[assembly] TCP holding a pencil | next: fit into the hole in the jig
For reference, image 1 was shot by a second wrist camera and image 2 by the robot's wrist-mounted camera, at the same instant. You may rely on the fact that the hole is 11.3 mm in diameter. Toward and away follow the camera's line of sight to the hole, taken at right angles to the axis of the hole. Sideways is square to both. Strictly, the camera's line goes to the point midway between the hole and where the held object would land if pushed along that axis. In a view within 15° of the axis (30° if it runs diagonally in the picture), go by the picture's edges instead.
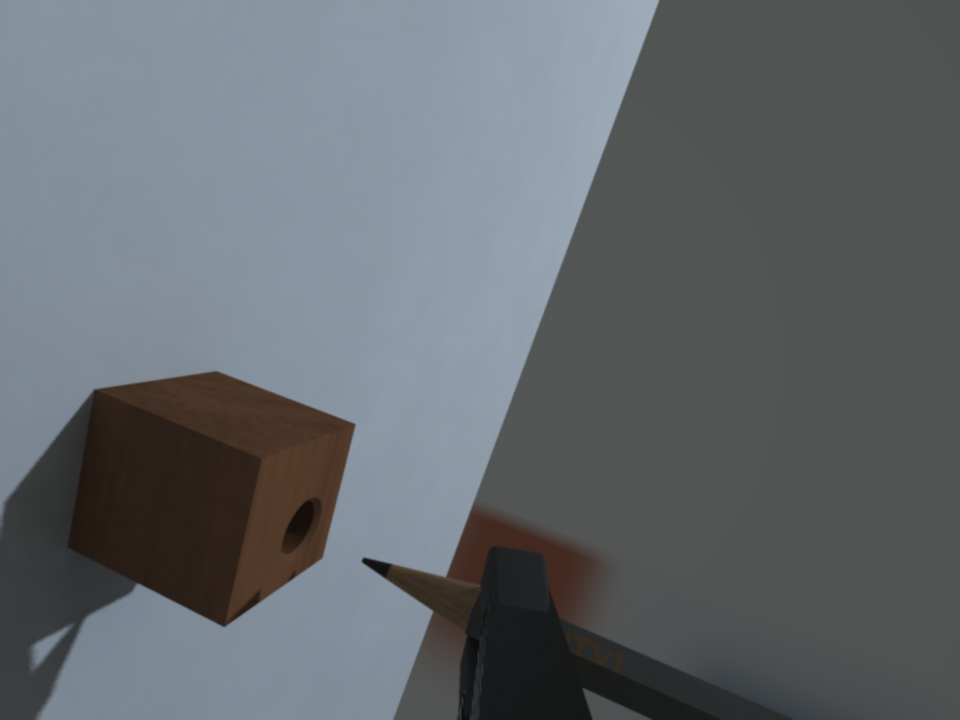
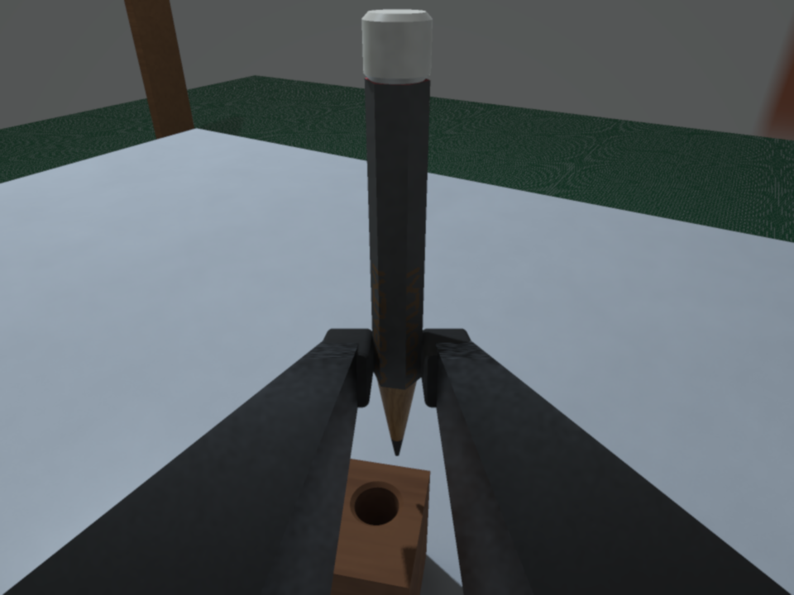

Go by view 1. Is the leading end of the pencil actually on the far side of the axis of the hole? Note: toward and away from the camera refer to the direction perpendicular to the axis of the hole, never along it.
Yes
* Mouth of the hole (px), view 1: (302, 529)
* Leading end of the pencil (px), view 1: (363, 559)
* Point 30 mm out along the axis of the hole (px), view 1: (434, 587)
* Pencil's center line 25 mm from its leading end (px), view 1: (473, 608)
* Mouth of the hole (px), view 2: (376, 503)
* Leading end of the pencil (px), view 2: (397, 454)
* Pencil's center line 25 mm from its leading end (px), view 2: (397, 376)
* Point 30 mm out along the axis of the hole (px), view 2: (374, 415)
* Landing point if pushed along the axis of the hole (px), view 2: (397, 487)
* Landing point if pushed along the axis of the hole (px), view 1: (313, 537)

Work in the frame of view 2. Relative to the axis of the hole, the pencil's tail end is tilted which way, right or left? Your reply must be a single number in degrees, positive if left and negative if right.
0.0
